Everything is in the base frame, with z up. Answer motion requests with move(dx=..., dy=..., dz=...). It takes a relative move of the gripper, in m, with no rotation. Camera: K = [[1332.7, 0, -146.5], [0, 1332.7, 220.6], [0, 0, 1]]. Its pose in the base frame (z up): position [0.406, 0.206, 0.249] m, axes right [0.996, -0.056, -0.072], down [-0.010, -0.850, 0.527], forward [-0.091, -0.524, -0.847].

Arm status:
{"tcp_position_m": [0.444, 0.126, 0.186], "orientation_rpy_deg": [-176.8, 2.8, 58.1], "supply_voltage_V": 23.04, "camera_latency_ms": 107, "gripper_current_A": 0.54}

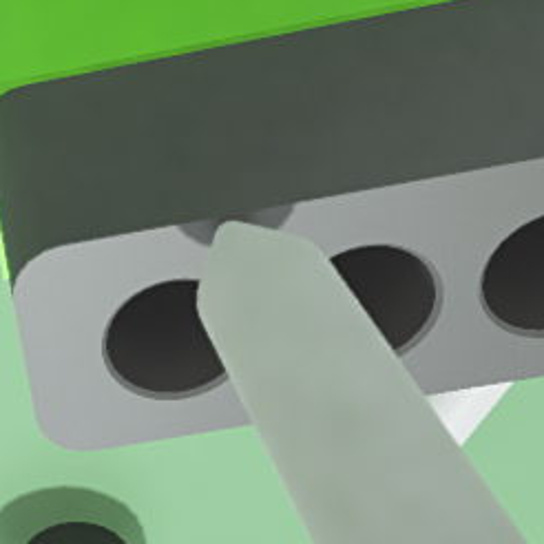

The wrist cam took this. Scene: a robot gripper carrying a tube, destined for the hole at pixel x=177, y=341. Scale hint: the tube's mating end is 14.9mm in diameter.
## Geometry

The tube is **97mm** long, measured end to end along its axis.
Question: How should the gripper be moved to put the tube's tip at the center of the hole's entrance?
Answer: move(dx=-0.005, dy=-0.015, dz=0.000)

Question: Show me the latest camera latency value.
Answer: 107 ms
